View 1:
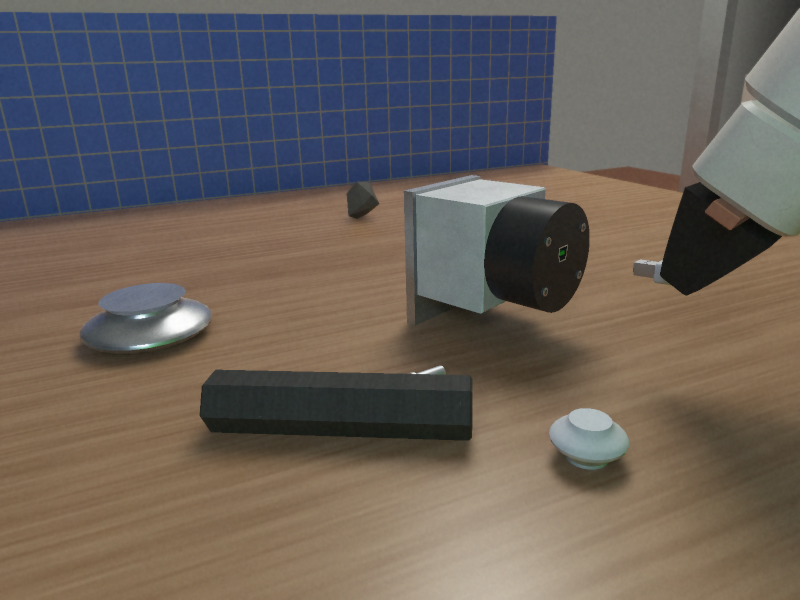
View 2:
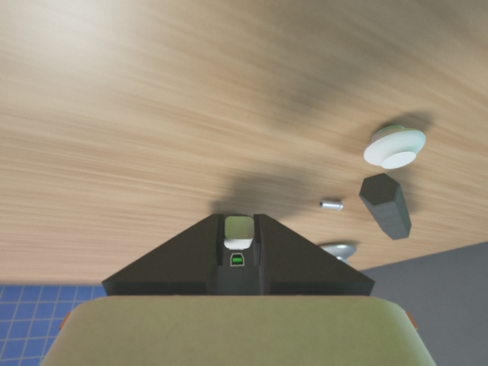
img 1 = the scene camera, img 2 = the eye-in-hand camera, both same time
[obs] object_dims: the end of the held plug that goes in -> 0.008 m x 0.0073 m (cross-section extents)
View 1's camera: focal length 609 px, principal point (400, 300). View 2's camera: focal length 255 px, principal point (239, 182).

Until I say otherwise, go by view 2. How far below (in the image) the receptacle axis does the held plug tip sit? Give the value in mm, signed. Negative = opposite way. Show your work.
Tip at (236, 243), receptacle at (237, 259)
Gap along the axis ≈ 42.0 mm
Pushed straight in, it lands at (233, 259)
Its miss has a component of 0.4 px toward the top of the picture
Scale that way ≈ 1.43 px/mm
Offset = 0.4 / 1.43 = 0.3 mm
Final answer: -0.3
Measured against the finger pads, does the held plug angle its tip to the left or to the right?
left
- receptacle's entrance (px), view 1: (562, 253)
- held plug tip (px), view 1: (636, 267)
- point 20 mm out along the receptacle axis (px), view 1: (595, 260)
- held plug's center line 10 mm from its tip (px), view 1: (655, 270)
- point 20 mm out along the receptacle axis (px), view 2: (238, 252)
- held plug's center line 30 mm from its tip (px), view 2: (239, 228)
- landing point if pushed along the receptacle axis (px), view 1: (565, 253)
